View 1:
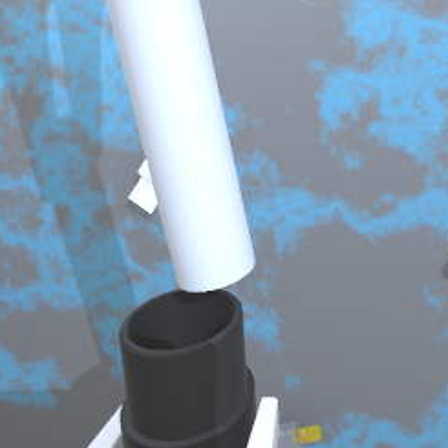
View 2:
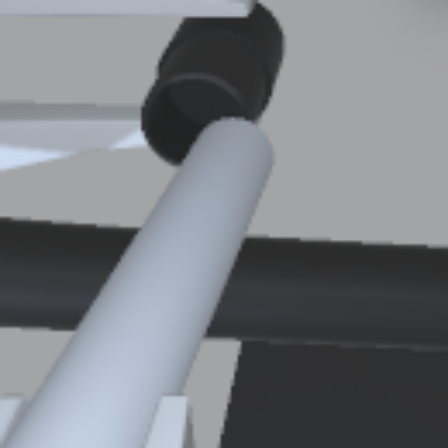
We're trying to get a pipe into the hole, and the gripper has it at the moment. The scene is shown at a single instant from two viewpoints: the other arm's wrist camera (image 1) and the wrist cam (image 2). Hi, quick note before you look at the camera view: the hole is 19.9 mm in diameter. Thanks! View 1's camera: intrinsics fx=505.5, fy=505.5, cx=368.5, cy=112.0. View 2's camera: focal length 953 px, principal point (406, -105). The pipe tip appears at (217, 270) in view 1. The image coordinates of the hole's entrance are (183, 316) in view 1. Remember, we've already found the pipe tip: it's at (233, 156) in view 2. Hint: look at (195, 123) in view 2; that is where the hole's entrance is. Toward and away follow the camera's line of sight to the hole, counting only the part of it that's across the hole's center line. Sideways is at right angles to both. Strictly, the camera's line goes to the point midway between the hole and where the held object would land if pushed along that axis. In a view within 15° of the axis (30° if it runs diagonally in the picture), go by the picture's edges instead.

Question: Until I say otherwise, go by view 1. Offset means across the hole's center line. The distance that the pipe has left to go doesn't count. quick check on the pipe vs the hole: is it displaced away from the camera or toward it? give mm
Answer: away from the camera, 6 mm
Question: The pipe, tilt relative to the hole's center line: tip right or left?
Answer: Right
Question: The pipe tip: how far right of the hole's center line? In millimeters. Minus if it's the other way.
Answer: 7
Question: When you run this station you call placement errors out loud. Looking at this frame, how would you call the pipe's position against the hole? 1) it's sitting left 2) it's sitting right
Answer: 2
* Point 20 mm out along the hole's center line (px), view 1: (174, 219)
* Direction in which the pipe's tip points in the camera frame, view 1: [0.15, 0.97, 0.21]
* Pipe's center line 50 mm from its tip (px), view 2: (160, 299)
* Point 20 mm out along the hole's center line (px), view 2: (170, 180)
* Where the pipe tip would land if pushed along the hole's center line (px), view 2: (238, 142)
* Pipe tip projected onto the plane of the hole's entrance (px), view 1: (218, 293)
